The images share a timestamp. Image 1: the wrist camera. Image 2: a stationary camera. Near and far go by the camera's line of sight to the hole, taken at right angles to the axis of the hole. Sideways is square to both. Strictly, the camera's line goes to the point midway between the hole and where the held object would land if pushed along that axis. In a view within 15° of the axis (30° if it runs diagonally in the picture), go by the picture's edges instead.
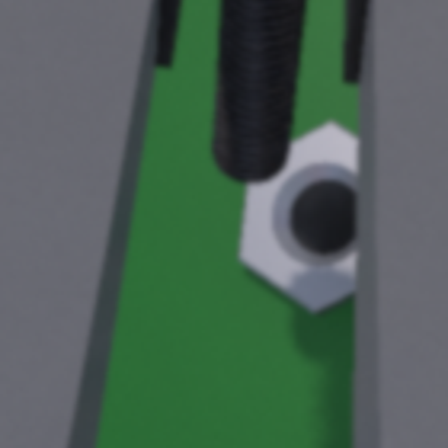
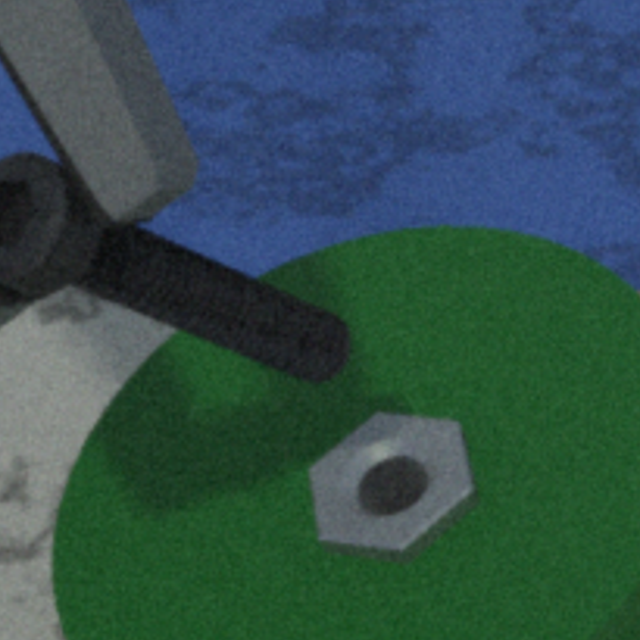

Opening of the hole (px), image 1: (321, 214)
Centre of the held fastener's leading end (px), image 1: (250, 152)
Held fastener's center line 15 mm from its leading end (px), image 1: (258, 65)
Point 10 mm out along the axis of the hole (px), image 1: (292, 193)
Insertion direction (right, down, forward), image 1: [0.32, 0.32, 0.89]
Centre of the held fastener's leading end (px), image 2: (323, 349)
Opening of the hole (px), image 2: (388, 477)
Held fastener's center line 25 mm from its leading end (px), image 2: (185, 290)
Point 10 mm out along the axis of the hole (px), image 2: (360, 421)
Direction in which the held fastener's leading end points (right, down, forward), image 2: [0.52, 0.31, 0.79]
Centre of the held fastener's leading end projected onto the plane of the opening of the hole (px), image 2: (389, 483)
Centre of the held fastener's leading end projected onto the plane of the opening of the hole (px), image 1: (322, 204)
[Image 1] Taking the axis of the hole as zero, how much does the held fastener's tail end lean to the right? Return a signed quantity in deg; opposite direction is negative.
20.9
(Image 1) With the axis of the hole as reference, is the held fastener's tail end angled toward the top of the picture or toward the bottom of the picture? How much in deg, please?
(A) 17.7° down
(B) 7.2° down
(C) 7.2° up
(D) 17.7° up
D
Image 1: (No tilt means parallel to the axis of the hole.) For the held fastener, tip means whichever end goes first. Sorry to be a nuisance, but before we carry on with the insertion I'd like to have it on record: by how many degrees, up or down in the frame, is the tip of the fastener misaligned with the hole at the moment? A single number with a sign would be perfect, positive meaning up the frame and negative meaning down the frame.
-17.7°
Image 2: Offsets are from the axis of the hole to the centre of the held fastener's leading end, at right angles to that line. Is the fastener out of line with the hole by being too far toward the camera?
Yes
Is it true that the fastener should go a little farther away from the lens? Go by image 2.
Yes
